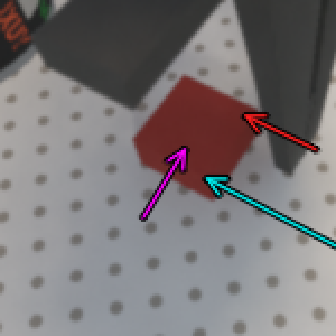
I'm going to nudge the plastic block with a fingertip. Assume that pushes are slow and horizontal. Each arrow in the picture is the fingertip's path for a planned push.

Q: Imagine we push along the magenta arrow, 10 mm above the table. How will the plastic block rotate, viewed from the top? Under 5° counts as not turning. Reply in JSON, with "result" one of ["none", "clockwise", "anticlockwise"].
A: {"result": "none"}
